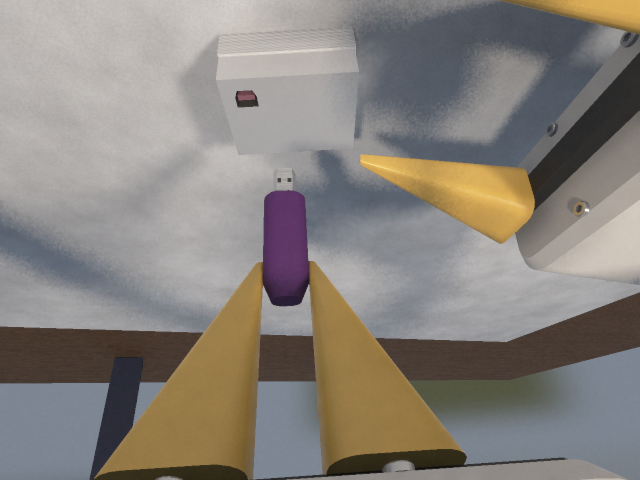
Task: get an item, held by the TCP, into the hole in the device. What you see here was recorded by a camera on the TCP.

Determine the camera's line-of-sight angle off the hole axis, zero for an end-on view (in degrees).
40°
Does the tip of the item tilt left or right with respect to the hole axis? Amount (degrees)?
0°
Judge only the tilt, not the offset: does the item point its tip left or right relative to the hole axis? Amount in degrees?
0°
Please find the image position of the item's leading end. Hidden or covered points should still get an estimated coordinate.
(284, 174)
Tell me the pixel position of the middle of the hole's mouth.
(246, 99)
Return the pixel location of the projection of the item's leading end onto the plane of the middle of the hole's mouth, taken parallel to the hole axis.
(283, 116)
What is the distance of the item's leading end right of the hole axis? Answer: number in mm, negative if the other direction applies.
15
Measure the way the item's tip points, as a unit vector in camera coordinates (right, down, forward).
[-0.06, -0.87, 0.50]
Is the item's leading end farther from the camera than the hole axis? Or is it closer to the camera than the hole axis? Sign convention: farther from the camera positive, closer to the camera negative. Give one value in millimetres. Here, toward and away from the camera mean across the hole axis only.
7
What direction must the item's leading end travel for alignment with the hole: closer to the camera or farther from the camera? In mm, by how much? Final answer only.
closer, 7 mm
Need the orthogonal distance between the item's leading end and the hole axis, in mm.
16 mm
